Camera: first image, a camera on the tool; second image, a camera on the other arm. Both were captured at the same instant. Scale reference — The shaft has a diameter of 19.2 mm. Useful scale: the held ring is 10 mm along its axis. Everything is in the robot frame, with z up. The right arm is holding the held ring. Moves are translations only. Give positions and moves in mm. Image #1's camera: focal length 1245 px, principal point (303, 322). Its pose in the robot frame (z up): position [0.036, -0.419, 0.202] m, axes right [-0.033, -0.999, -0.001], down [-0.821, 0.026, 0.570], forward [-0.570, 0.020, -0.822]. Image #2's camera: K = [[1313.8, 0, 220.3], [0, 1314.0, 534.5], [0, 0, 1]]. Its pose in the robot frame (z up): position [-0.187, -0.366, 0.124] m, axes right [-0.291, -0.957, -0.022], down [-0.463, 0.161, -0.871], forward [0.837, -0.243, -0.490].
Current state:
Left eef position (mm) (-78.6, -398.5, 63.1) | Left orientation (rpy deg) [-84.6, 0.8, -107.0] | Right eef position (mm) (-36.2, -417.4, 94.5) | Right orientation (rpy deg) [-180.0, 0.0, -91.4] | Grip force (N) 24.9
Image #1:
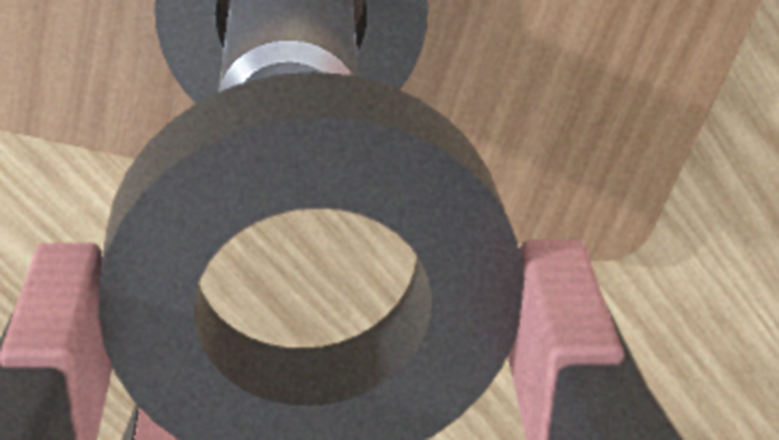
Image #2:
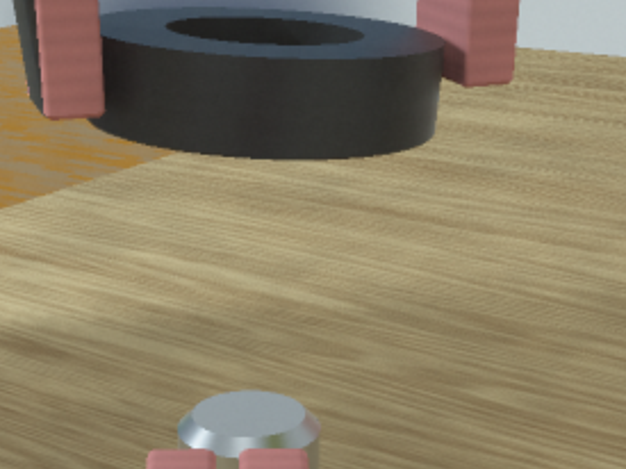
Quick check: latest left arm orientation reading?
[-84.6, 0.8, -107.0]
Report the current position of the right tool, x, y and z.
(-36.2, -417.4, 94.5)
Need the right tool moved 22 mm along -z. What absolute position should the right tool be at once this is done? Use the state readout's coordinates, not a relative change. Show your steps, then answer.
Now at (-36.2, -417.4, 94.5)
Move by (0.0, 0.0, -22.0)
x: -36.2 + 0.0 = -36.2
y: -417.4 + 0.0 = -417.4
z: 94.5 - 22.0 = 72.5
Answer: (-36.2, -417.4, 72.5)
